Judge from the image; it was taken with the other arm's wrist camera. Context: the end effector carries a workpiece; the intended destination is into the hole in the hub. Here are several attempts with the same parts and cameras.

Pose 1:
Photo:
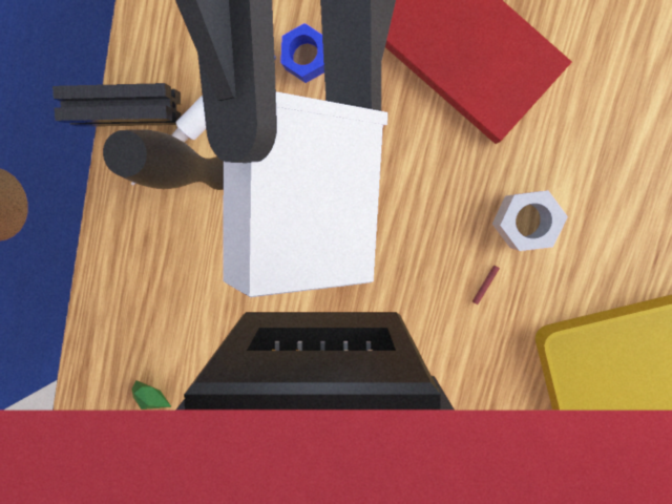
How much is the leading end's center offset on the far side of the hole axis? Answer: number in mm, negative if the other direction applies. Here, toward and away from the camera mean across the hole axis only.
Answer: 0.6

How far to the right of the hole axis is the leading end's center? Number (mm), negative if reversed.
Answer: -3.7

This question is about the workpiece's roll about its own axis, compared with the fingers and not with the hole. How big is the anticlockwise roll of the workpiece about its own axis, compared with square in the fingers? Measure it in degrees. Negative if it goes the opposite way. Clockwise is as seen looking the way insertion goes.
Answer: -21.2

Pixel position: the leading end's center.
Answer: [300, 282]

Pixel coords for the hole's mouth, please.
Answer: [322, 338]

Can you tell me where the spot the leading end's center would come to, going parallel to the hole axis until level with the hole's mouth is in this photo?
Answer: [301, 337]

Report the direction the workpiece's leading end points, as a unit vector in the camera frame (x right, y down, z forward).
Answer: [-0.05, 0.99, 0.15]

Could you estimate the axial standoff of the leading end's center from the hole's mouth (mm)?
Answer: 10.0 mm

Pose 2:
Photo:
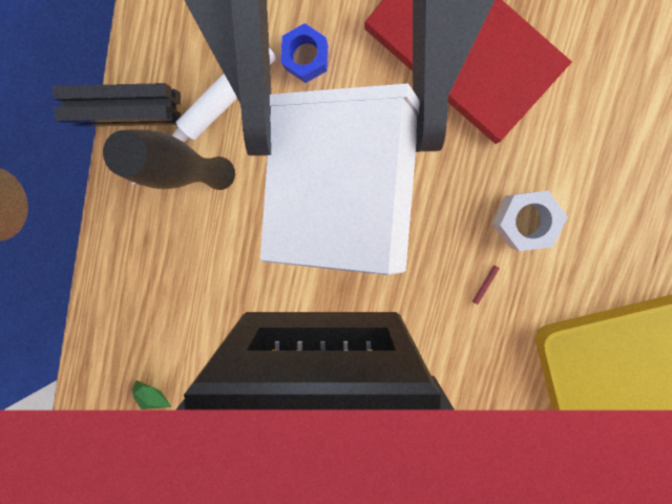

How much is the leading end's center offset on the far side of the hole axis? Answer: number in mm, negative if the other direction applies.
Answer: 2.9

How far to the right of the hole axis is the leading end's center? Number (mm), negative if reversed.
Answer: 2.0

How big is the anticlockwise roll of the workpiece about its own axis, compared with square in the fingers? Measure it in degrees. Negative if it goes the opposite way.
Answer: -24.6

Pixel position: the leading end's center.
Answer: [333, 267]

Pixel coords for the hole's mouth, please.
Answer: [322, 338]

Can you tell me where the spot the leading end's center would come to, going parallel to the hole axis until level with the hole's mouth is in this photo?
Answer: [333, 332]

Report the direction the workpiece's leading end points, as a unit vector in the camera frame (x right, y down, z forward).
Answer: [-0.08, 1.00, 0.03]

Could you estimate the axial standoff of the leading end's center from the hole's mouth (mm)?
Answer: 12.3 mm

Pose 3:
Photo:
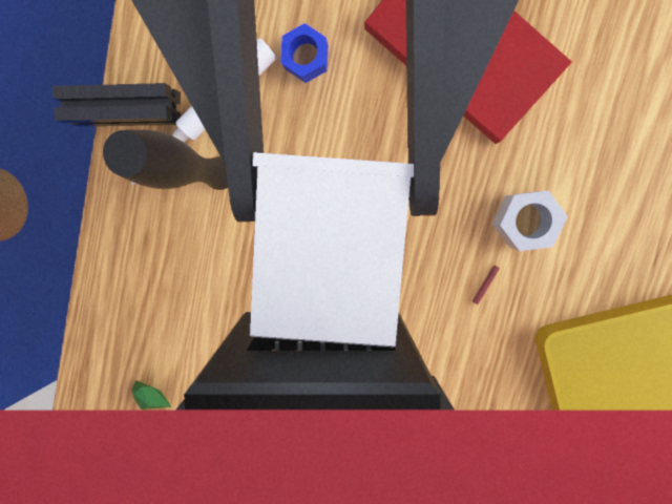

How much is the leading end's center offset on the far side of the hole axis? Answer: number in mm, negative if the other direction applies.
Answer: 0.0

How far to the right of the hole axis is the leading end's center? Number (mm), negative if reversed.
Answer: 0.3

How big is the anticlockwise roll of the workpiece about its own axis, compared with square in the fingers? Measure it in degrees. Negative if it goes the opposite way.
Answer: 3.1

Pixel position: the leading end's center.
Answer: [323, 332]

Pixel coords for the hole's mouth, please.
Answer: [322, 338]

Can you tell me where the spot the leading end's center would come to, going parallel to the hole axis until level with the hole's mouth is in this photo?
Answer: [323, 338]

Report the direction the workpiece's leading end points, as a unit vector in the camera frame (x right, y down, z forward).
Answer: [-0.07, 0.99, 0.12]

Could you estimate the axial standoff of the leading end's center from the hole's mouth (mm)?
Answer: 1.1 mm

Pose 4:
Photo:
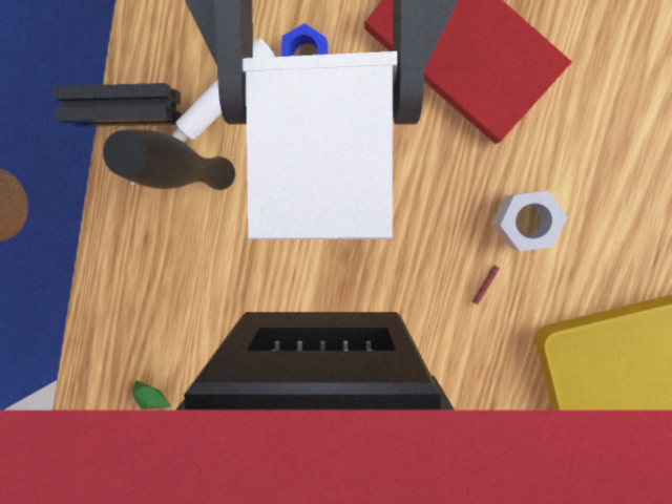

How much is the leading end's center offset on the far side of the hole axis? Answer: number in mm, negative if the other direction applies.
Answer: 2.7

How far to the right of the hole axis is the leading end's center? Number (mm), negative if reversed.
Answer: 0.2

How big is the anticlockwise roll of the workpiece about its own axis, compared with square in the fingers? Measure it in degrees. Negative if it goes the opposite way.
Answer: -5.6

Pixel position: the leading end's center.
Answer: [323, 239]

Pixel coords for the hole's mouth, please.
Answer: [322, 338]

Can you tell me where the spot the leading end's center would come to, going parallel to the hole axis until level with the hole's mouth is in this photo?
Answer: [323, 333]

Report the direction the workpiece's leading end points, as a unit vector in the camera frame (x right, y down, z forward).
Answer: [0.00, 1.00, 0.04]

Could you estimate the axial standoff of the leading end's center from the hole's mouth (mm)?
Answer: 17.5 mm

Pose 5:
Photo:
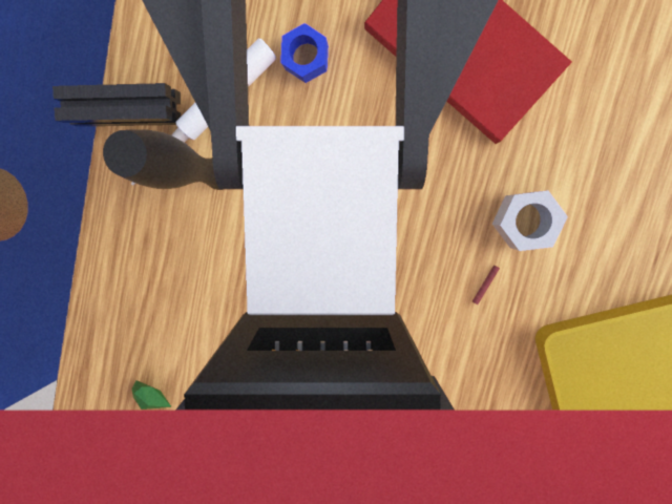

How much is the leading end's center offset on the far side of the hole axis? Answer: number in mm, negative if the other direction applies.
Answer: 0.0

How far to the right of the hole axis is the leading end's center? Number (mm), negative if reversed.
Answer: 0.0

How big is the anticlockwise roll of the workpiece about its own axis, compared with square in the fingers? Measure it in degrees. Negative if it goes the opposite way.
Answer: 0.0

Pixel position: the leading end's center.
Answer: [322, 306]

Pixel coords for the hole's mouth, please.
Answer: [322, 338]

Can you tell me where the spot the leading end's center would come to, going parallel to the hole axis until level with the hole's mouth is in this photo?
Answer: [322, 338]

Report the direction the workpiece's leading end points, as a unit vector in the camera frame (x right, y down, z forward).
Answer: [0.00, 0.99, 0.15]

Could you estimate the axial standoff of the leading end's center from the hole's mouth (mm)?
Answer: 5.9 mm

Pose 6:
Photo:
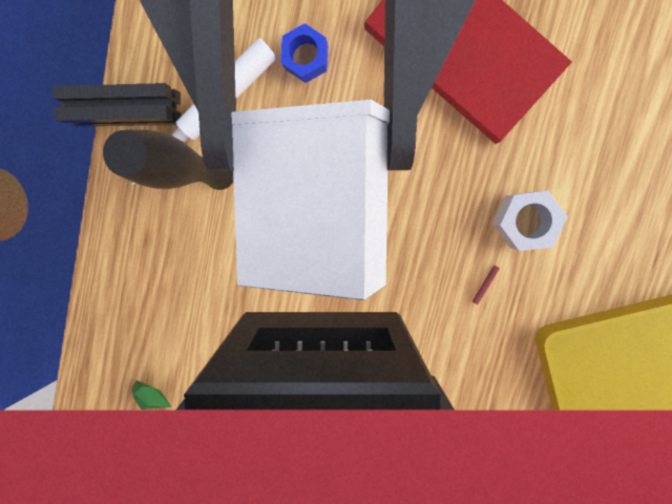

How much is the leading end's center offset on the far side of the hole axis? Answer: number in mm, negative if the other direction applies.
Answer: 1.5

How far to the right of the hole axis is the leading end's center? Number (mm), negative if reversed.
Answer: -1.8

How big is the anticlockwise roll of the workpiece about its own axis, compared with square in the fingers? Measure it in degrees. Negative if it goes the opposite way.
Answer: -26.0

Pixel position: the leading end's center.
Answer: [311, 286]

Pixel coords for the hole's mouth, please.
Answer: [322, 338]

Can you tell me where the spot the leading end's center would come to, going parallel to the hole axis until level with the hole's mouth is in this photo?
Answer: [312, 335]

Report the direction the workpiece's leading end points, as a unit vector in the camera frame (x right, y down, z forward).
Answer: [0.00, 0.99, 0.15]

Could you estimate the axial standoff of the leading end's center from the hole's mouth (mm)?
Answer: 9.2 mm

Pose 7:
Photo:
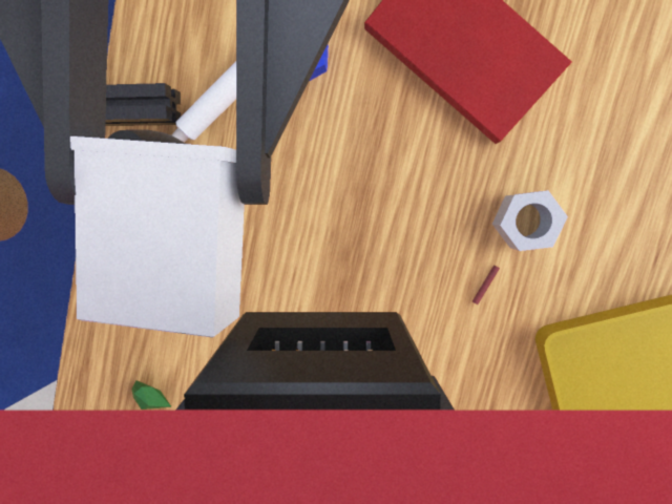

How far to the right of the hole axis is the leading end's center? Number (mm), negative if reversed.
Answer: -27.5

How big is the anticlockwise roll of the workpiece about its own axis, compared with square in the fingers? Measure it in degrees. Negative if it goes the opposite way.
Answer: -8.2

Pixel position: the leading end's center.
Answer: [162, 319]

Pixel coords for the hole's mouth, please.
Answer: [322, 338]

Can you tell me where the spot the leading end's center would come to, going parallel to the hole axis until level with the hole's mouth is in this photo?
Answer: [163, 339]

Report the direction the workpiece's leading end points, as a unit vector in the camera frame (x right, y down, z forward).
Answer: [-0.08, 0.99, 0.15]

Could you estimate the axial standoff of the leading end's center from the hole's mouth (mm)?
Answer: 3.7 mm

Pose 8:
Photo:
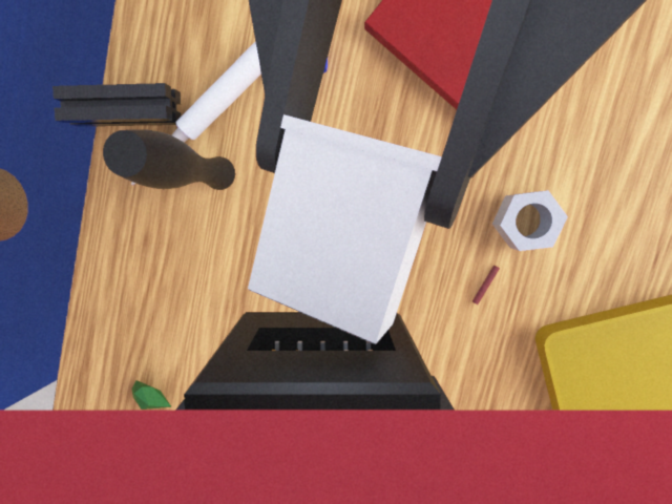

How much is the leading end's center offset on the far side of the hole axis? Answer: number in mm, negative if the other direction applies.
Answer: 0.0

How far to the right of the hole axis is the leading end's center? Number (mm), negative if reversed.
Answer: -0.2

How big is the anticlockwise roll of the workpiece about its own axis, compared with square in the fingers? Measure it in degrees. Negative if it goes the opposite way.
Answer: 0.0

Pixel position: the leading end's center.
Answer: [321, 308]

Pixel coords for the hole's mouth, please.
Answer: [322, 338]

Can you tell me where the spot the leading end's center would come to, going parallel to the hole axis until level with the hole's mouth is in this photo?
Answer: [321, 338]

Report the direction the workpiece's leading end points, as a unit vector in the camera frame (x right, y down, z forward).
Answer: [-0.26, 0.94, 0.23]

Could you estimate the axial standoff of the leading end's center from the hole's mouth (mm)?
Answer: 5.5 mm
